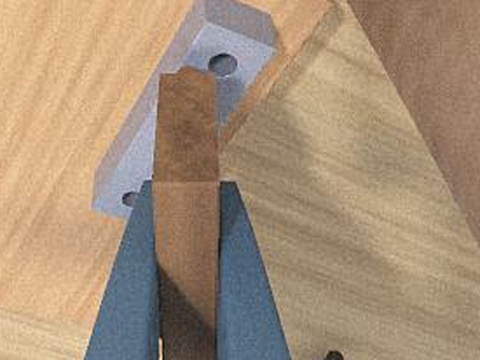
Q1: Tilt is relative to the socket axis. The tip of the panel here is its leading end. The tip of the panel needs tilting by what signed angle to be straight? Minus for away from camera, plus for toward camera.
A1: +6°
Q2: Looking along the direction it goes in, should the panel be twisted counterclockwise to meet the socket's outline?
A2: No.
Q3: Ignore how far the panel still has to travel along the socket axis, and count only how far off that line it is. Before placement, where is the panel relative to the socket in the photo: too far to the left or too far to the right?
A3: It's too far to the right.
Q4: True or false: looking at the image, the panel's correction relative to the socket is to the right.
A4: False
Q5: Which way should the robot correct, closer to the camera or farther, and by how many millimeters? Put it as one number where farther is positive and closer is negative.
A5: +1 mm
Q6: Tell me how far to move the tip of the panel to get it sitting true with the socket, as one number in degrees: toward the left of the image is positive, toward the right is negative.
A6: 2°
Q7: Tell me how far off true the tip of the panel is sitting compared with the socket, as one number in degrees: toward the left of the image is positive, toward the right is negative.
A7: -2°
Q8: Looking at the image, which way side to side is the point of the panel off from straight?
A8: Right
